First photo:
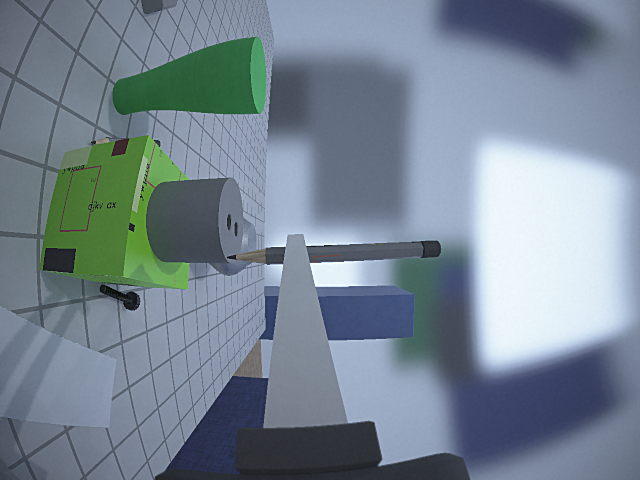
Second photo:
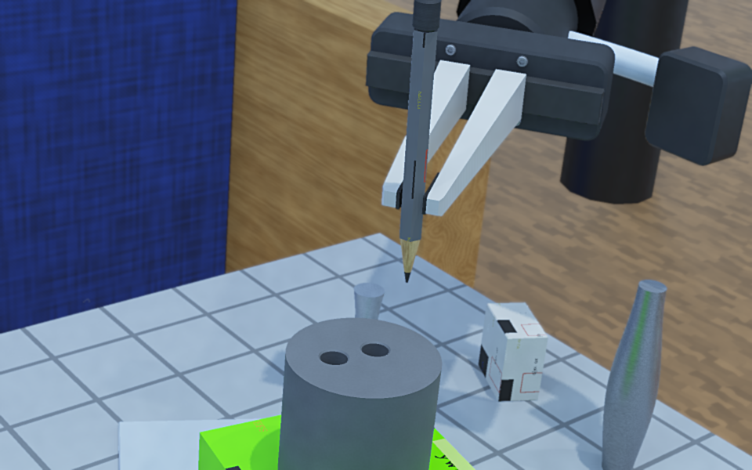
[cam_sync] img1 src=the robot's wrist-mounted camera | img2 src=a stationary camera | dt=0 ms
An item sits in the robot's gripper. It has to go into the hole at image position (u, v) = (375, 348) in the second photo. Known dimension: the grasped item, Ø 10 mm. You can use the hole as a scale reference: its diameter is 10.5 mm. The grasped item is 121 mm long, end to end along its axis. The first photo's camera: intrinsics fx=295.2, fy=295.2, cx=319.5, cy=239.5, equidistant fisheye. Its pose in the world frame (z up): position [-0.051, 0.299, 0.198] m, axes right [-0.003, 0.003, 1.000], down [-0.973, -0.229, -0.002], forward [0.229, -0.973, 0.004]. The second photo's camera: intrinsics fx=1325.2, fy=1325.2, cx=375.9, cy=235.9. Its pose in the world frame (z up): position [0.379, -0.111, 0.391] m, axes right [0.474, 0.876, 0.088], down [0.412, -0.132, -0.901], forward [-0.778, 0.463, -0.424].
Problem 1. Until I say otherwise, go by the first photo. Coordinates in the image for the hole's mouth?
(229, 222)

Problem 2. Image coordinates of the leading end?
(227, 257)

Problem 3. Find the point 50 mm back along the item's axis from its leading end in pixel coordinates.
(318, 254)

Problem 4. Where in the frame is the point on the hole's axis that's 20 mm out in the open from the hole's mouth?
(258, 221)

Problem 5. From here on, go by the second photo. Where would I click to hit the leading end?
(406, 282)

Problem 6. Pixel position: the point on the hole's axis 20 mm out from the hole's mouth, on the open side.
(379, 302)

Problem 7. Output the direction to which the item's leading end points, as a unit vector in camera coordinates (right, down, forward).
[-0.05, 0.87, 0.49]

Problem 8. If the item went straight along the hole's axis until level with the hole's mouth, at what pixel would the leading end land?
(404, 302)

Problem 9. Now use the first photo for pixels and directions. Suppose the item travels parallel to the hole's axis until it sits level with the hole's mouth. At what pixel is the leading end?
(211, 257)

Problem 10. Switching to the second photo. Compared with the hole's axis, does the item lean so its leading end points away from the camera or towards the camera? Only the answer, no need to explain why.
Away

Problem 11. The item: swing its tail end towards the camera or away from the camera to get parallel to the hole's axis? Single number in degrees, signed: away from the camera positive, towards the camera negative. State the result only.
4.6

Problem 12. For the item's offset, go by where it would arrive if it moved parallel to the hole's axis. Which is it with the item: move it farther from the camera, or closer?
Move it closer to the camera, 39.8 mm.

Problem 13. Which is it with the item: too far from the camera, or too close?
Too far from the camera, 39.8 mm.

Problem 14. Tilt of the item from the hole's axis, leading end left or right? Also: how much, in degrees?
Right, 1.8°

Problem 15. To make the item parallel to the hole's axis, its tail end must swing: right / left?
Right

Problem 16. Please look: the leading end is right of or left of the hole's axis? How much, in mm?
Right, 9.5 mm

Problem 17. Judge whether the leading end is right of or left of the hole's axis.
Right

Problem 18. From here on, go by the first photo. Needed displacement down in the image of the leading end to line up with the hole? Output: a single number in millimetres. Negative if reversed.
-21.1

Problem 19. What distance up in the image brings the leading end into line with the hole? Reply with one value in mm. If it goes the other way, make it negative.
21.1

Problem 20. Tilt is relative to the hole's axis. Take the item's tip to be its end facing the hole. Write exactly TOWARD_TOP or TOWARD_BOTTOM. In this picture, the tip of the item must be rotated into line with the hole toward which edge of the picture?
TOWARD_TOP

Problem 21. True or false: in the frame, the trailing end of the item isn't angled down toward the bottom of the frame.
True
